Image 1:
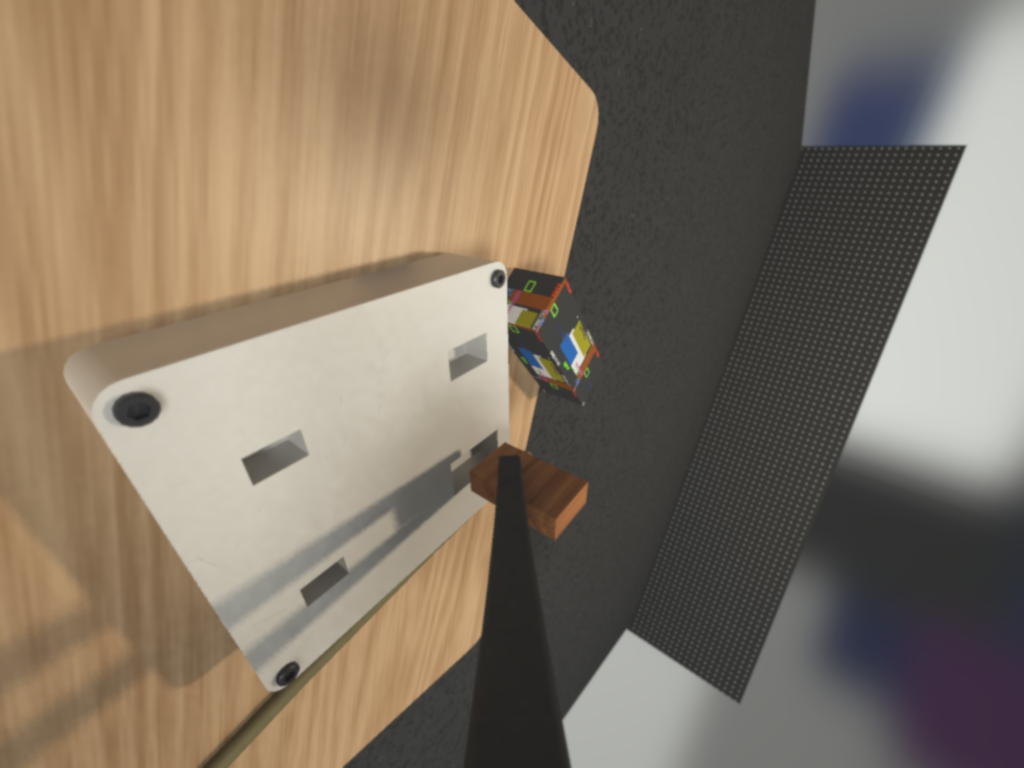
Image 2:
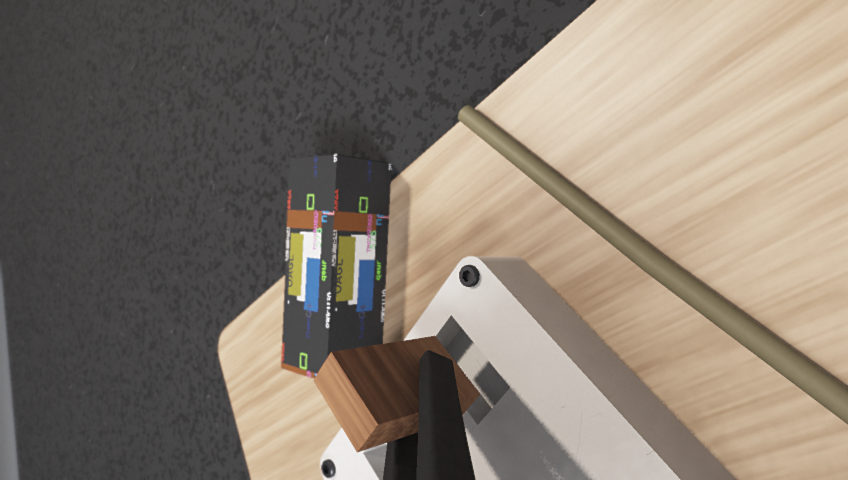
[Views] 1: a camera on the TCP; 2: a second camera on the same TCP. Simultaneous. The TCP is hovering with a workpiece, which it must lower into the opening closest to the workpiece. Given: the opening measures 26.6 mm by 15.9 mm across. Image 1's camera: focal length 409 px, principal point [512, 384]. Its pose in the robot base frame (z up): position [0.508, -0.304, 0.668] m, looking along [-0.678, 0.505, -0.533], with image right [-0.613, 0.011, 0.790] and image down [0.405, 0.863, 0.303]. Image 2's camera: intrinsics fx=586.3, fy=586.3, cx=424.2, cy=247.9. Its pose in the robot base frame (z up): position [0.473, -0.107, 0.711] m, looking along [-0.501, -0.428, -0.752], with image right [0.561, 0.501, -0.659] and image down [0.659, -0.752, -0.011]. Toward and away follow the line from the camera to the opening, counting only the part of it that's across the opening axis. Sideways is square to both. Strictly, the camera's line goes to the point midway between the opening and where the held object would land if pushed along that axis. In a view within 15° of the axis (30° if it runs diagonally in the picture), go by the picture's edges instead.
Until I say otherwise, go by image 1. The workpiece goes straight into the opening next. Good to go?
Yes. It's lined up and straight, so slide it straight in.
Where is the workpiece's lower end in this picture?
[488, 465]
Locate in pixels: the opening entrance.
[476, 461]
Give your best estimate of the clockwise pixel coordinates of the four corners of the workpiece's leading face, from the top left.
[469, 470], [504, 442], [505, 461], [470, 490]
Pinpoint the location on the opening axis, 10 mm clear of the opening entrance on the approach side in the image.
[495, 472]
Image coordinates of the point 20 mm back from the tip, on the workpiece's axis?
[530, 488]
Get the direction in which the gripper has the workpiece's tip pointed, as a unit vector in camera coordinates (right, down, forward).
[-0.79, -0.30, 0.53]
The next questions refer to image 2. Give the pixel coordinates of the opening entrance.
[464, 368]
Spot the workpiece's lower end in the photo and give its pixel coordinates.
[447, 376]
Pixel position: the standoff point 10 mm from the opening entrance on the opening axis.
[441, 374]
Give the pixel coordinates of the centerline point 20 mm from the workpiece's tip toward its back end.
[396, 388]
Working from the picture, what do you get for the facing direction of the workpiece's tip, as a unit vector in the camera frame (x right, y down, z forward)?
[0.66, 0.01, 0.75]
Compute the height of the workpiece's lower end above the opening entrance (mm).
6.4
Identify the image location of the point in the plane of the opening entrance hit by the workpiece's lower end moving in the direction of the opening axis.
[461, 372]
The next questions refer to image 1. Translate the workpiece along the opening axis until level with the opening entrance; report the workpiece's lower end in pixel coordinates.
[476, 459]
